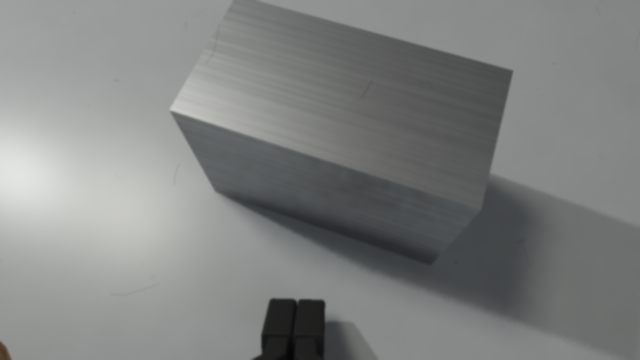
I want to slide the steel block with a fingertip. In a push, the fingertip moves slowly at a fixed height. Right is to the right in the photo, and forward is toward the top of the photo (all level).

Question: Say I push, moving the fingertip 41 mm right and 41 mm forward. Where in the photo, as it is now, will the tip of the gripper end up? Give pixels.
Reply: (402, 210)

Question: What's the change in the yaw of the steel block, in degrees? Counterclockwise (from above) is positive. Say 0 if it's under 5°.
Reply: 25
